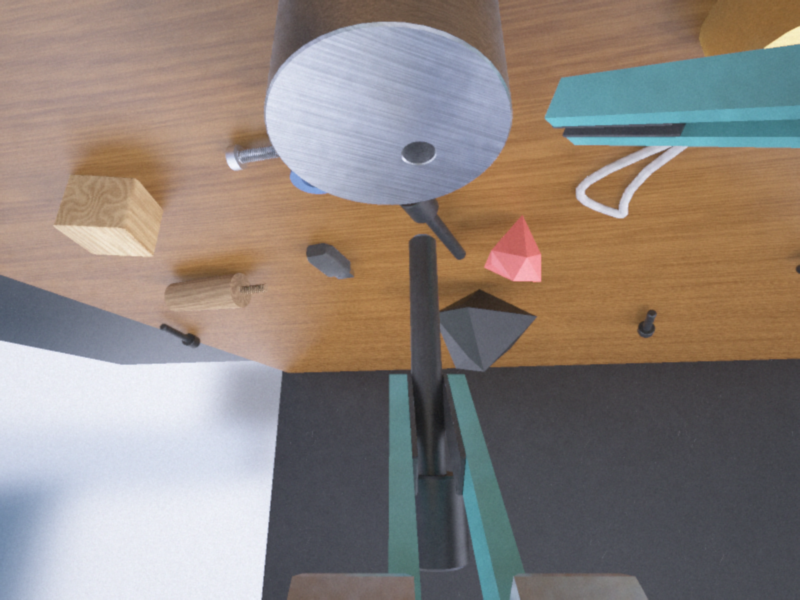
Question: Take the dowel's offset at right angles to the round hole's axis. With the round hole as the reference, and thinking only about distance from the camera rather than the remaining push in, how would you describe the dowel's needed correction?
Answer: Closer to the camera
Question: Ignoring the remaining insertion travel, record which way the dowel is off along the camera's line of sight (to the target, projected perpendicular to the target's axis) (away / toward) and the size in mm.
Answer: Away, 5.5 mm
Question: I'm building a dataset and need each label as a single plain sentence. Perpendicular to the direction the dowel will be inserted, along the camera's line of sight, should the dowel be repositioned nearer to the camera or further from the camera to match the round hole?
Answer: It should be repositioned nearer to the camera.
